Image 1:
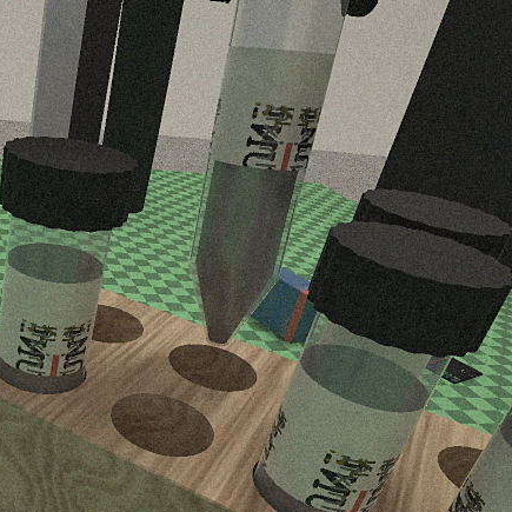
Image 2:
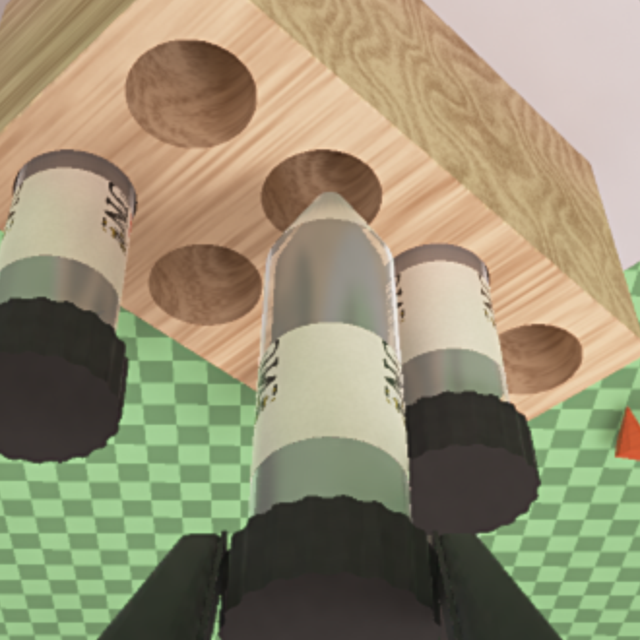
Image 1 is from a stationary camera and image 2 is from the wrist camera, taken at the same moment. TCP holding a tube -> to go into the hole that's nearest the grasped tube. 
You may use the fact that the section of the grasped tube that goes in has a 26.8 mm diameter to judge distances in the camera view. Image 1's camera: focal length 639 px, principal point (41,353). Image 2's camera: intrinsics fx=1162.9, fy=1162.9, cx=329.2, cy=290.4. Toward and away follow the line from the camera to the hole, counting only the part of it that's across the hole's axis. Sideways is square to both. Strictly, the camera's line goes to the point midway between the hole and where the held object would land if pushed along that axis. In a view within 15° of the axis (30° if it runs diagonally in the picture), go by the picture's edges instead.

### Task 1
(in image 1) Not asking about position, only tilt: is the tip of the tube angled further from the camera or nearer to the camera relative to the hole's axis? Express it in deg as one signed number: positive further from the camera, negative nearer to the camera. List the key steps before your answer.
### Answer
If it were straight, the tube would be seen about 64° from end-on
It's seen about 67° from end-on
Its rear end leans 67 - 64 = 3° further from the camera, so its tip points nearer to the camera
=> -3
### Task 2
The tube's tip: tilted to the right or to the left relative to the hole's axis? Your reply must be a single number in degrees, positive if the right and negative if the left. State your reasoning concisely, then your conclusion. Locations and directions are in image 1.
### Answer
Tip at (217,342)
50 mm back along its center line: (252,182)
If it were straight, that would be at (264,187)
The difference has a component of 13.7 px to the left
At about 3.68 px/mm, that's 13.7 / 3.68 = 3.7 mm
Its rear end leans asin(3.7 / 50) = 4° that way, so its tip points to the right
=> 4
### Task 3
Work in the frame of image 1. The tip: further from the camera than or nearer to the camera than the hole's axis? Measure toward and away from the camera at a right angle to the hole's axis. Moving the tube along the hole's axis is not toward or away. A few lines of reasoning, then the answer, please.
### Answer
Image 1: tip at (217,342), hole at (212,366)
Image 2: tip at (329,204), hole at (321,197)
Let g be the gap along the axis, d the offset away from image 1's camera, and s the offset to the right in image 1
s ≈ -0.8 mm
In image 1 it looks 7.9 mm out along the axis: 0.88 g + 0.47 d = 7.9
In image 2 it looks 1.4 mm out along the axis: 0.64 g - 0.62 d + 0.45 s = 1.4
Solving: g = 6.8 mm, d = 4.1 mm
=> Further
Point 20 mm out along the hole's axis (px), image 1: (229,310)
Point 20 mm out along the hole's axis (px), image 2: (324,256)
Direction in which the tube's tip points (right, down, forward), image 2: [0.00, -0.63, 0.77]
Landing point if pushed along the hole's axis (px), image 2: (329,184)
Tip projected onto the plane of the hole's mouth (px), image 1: (211,360)
